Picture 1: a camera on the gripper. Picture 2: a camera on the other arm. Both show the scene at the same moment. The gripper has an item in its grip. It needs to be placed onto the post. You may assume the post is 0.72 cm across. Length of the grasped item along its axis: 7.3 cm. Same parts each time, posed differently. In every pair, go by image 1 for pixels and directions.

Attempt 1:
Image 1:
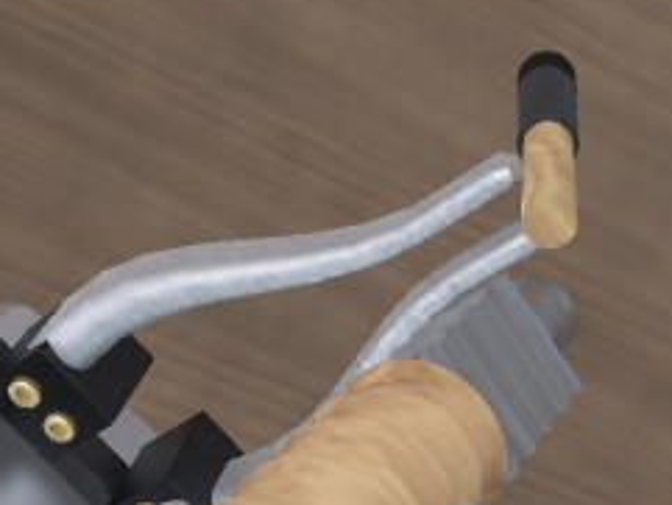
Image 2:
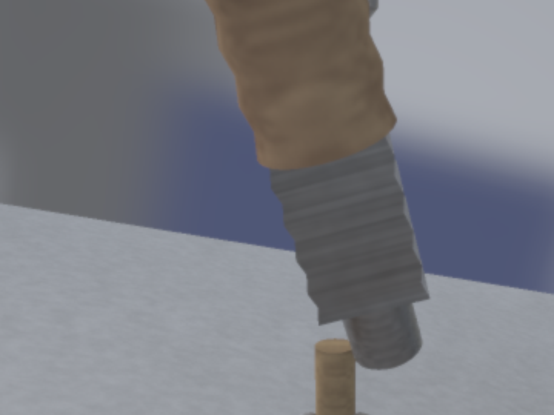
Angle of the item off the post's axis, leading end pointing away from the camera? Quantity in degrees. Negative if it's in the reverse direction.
4
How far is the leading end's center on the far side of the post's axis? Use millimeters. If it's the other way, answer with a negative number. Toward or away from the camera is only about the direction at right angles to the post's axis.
12.4
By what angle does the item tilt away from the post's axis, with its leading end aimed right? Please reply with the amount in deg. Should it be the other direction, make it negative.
20
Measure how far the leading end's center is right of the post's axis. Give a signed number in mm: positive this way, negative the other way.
-1.8
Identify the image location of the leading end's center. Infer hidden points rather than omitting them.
[536, 317]

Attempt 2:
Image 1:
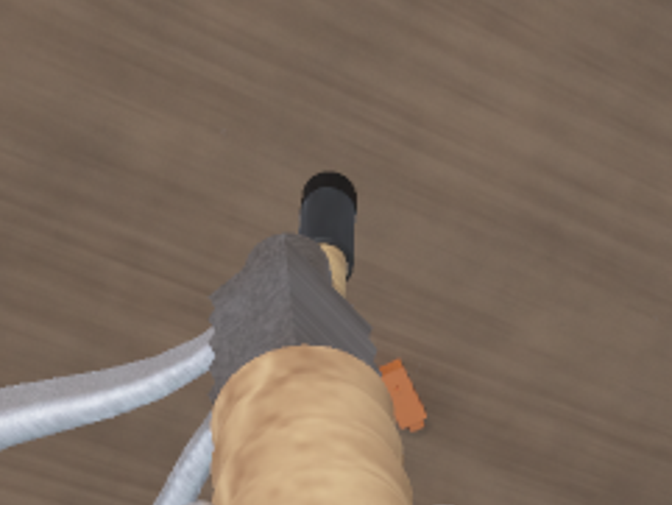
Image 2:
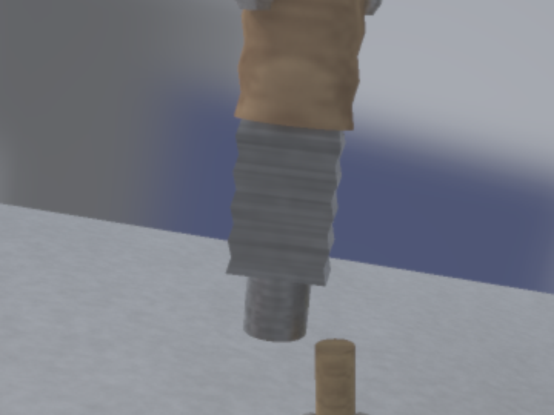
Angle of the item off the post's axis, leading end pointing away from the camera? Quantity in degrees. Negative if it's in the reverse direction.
-3
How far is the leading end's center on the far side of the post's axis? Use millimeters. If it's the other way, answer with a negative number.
-11.0
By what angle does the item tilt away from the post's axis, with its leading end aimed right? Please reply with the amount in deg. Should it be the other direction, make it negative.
-6
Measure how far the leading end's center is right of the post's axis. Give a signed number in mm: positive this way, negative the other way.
-5.2
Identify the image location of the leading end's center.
[287, 271]

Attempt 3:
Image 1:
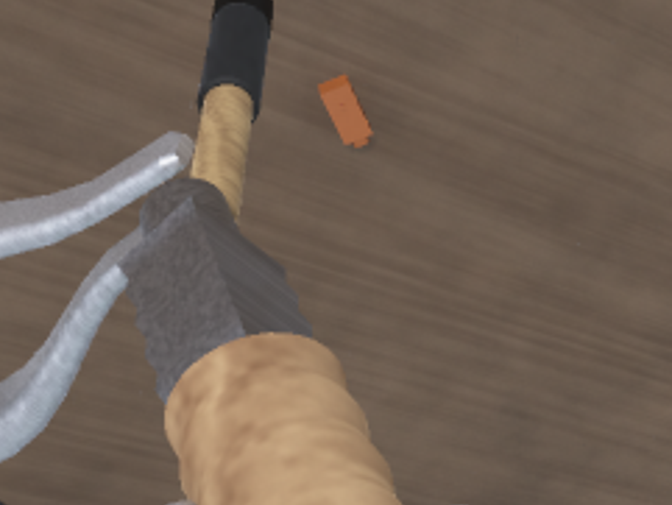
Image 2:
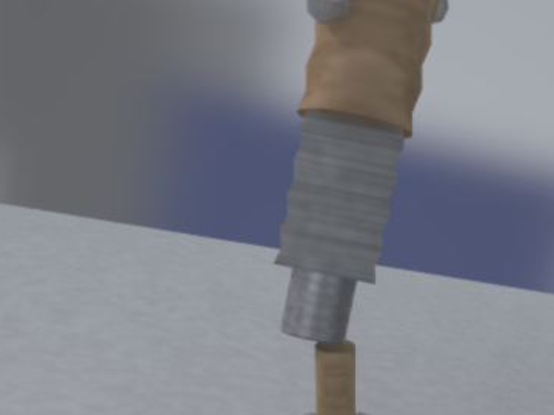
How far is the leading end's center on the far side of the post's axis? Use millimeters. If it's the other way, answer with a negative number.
-1.9
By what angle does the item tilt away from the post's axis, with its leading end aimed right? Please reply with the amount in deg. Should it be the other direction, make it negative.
-18
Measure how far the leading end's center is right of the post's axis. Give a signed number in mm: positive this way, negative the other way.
-3.5
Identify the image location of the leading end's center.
[183, 214]

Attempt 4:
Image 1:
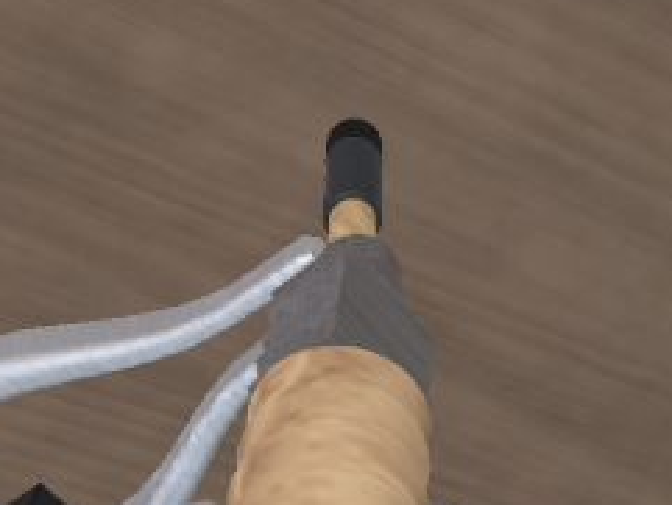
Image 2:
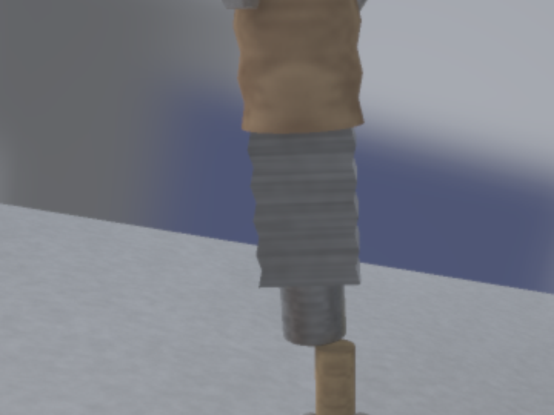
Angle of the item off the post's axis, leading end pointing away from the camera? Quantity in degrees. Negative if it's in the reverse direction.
0
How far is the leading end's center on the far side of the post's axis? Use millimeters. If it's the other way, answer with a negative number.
-5.8
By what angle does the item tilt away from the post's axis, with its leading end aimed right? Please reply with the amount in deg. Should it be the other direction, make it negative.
3
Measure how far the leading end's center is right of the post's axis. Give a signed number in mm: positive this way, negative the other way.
1.0
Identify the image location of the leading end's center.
[358, 272]
